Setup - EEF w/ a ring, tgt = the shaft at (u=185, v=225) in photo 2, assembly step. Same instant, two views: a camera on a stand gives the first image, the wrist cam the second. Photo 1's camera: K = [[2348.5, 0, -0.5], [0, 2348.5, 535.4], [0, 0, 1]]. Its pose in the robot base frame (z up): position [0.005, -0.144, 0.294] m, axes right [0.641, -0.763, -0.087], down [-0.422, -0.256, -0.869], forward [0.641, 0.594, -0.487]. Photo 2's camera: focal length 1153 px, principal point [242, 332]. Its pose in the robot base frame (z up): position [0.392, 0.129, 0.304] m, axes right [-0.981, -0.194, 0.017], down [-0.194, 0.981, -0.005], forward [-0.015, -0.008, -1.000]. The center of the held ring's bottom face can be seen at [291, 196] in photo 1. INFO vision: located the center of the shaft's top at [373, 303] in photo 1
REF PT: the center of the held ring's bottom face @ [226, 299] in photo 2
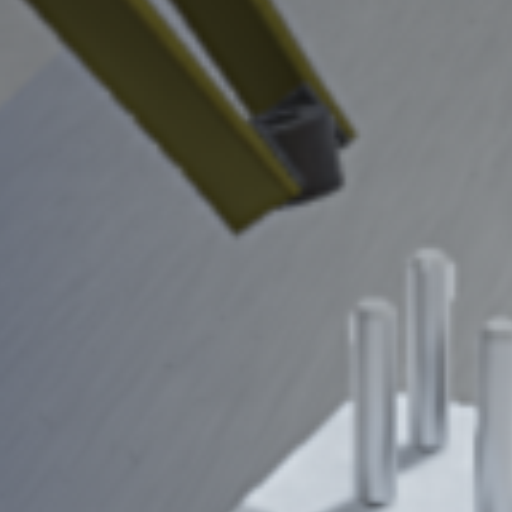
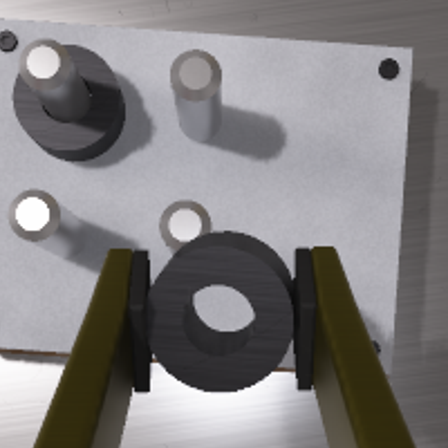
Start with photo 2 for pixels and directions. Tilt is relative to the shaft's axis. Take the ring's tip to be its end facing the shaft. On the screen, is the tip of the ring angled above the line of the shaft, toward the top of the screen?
Yes
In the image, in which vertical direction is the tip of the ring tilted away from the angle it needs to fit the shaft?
Up
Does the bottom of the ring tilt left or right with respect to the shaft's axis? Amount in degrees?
4.6° right
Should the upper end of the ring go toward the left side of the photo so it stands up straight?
No
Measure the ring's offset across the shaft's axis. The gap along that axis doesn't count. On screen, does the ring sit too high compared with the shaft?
No
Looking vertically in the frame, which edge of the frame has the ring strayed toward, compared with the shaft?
The bottom edge
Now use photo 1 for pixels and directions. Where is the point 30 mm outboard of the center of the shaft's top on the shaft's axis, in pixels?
[372, 172]
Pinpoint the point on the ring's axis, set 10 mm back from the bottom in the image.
[281, 150]
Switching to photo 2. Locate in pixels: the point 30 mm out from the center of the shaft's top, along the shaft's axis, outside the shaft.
[179, 207]
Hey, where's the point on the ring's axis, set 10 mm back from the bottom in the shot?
[221, 312]
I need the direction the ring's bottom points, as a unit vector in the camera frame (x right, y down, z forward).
[0.06, -0.23, 0.97]
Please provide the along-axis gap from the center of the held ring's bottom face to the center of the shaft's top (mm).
26
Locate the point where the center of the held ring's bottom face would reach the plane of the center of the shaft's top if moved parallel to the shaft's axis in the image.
[226, 304]
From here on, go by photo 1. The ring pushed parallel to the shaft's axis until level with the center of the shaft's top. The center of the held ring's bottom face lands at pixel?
[294, 309]
